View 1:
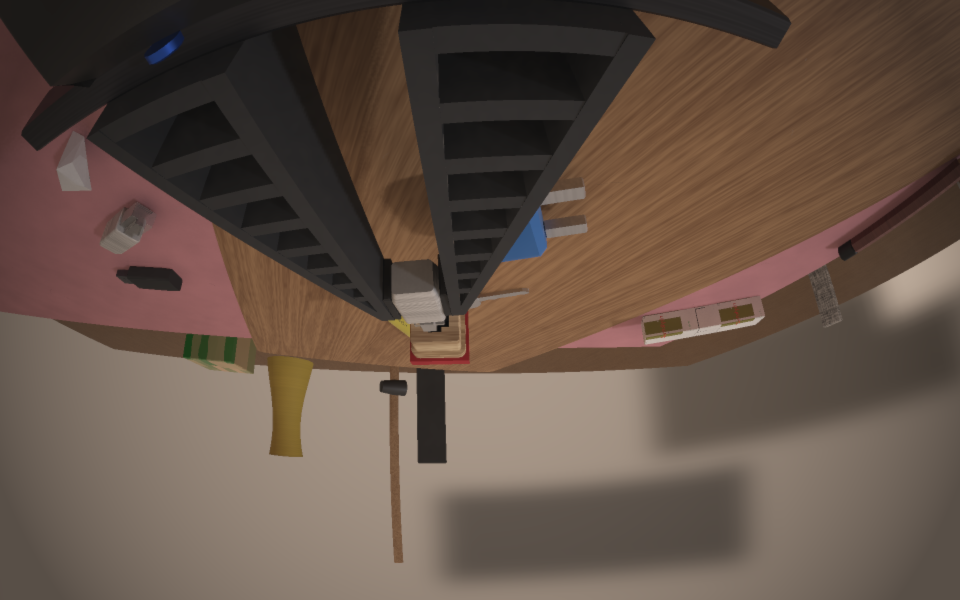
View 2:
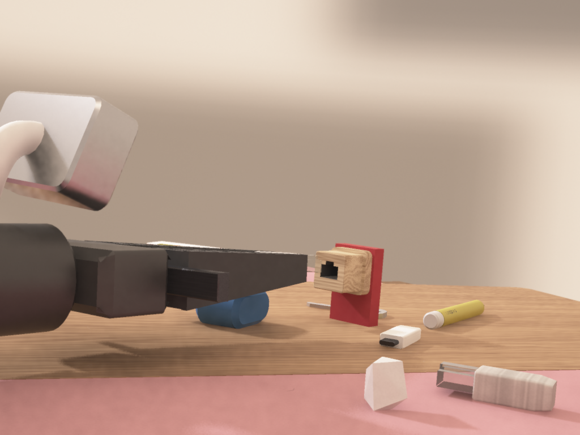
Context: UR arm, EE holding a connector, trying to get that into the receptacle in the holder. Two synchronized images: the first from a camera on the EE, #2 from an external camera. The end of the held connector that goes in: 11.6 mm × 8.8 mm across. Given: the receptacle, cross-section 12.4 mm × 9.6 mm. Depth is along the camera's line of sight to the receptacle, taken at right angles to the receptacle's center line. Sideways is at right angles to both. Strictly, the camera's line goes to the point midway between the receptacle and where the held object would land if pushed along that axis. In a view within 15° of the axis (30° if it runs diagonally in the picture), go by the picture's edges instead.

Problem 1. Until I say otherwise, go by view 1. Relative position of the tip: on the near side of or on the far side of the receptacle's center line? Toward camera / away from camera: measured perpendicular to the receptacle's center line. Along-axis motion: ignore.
Near side
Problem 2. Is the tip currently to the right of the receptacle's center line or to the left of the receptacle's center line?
Left
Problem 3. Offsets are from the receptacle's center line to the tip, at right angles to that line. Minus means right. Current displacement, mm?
1.8 mm
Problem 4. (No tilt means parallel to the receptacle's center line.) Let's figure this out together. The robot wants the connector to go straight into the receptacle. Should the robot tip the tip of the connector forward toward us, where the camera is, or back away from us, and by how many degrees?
Forward toward us, 3 degrees.
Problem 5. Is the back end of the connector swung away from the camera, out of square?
No
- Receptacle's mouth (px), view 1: [434, 319]
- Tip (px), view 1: [429, 317]
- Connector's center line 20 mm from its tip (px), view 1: [423, 302]
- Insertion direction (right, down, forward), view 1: [-0.01, 0.36, 0.93]
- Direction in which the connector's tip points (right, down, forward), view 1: [-0.02, 0.31, 0.95]
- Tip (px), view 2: [313, 265]
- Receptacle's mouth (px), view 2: [329, 271]
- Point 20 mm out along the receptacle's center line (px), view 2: [305, 273]
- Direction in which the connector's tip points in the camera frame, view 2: [0.66, 0.07, 0.74]
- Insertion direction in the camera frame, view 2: [0.67, 0.01, 0.75]
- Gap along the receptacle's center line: 14.3 mm
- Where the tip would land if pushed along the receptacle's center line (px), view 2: [330, 264]
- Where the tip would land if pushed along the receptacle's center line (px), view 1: [433, 328]
